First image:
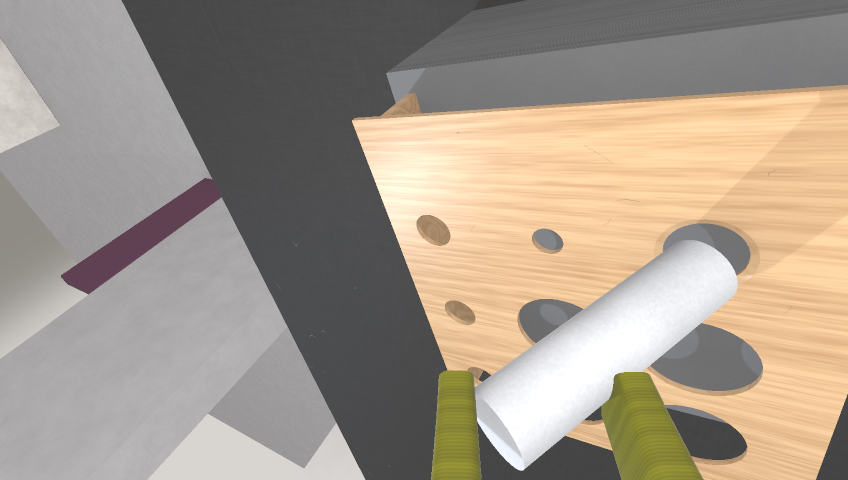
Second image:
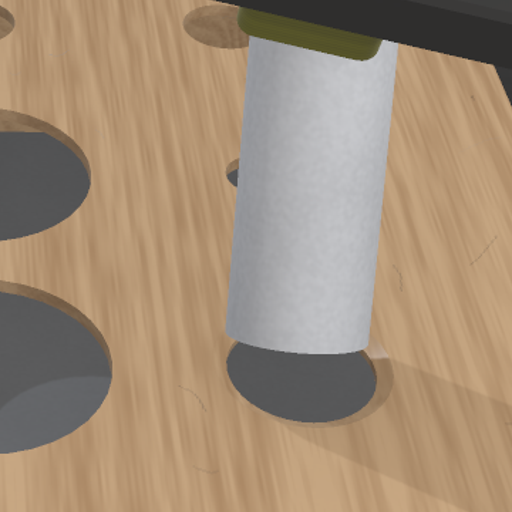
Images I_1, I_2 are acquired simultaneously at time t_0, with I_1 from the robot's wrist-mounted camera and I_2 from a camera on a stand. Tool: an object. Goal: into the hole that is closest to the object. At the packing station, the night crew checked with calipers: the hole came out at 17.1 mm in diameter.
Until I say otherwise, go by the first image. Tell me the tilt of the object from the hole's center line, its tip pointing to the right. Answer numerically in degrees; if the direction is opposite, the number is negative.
28
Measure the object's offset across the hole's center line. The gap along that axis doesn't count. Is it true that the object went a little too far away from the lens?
Yes
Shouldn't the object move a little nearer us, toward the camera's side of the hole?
Yes
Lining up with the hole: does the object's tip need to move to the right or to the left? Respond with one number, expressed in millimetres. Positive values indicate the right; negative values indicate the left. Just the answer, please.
0
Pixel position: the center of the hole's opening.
(704, 256)
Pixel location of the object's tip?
(700, 271)
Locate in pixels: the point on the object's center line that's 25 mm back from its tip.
(623, 331)
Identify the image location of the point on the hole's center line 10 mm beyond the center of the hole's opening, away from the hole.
(699, 286)
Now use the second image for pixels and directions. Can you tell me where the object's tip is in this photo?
(296, 336)
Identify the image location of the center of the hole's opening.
(302, 364)
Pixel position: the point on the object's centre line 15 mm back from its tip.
(308, 203)
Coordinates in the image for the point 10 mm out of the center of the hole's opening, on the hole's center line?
(315, 296)
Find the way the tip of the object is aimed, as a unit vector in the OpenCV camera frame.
[-0.06, 0.98, 0.21]
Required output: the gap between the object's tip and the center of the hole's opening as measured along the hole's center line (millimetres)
4 mm
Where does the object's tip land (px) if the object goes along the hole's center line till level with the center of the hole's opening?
(291, 362)
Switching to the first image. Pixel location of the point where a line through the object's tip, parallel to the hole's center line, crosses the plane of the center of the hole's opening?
(702, 260)
